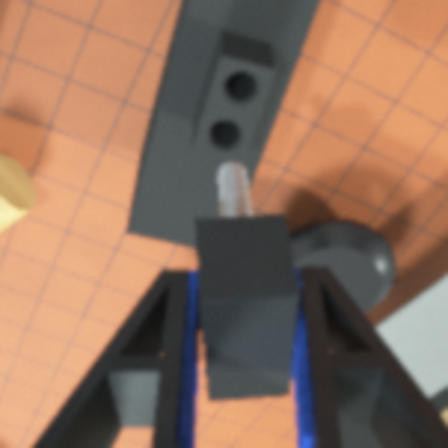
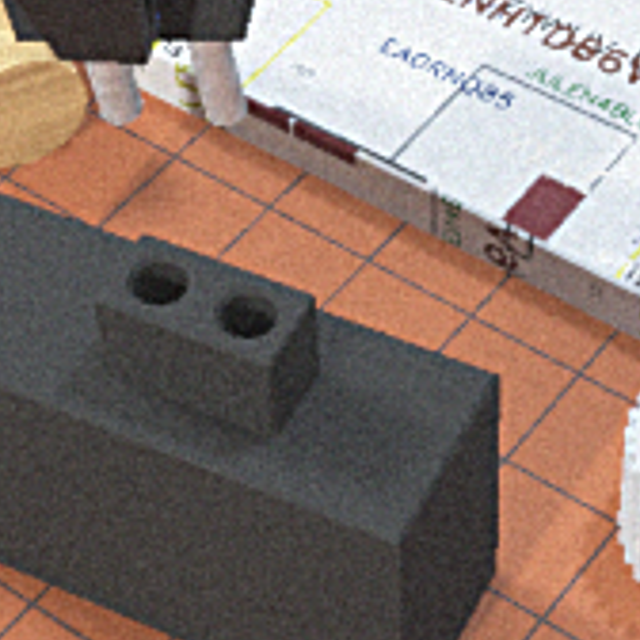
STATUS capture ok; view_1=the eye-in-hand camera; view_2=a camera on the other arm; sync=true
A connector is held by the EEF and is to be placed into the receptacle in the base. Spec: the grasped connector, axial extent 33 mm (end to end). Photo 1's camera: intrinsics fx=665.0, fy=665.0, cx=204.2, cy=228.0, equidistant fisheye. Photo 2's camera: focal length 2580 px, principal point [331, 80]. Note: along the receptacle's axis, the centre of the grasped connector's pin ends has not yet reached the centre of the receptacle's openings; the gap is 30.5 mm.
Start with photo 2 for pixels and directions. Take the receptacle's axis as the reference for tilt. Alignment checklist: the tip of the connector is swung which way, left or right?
right

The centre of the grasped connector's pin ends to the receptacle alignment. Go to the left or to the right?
right

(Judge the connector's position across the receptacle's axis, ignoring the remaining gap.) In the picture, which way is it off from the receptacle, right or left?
left

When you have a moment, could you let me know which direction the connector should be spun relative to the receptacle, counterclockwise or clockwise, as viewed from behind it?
Clockwise
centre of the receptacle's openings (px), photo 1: [232, 111]
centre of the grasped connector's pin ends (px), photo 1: [232, 199]
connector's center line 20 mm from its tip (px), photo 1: [242, 285]
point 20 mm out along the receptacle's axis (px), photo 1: [234, 161]
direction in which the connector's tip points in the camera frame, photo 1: [-0.04, -0.69, 0.72]
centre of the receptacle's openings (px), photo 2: [204, 296]
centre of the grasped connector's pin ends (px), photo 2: [174, 109]
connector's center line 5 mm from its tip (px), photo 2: [165, 79]
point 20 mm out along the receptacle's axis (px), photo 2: [191, 179]
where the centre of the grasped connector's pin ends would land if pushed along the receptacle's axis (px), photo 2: [194, 291]
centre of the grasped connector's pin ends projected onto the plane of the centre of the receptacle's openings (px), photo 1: [230, 117]

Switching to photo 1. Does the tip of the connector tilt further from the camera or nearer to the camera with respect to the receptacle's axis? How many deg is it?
nearer, 6°

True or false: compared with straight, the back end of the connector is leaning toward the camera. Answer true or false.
false

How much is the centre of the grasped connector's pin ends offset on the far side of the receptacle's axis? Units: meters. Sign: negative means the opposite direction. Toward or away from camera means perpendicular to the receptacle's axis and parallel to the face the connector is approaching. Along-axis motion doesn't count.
0.001
